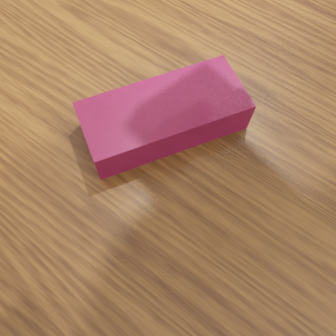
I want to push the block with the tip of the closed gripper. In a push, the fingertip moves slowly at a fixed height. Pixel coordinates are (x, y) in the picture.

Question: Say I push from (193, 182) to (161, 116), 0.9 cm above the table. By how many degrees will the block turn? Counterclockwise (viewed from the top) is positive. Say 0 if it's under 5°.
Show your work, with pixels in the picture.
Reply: In the picture, it goes mostly up.
The center of mass is at (163, 115). Projected to the push's height, it's at (163, 120).
The push's line passes through the center of mass.
Pushing up, through the center of mass, slides it with almost no turn.
Answer: 0
